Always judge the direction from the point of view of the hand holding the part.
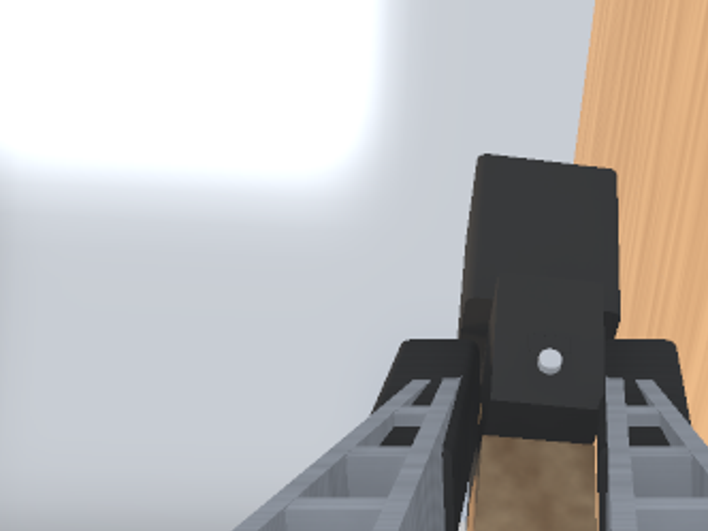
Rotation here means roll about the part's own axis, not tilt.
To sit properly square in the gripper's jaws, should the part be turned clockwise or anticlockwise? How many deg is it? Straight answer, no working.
Anticlockwise, 10°
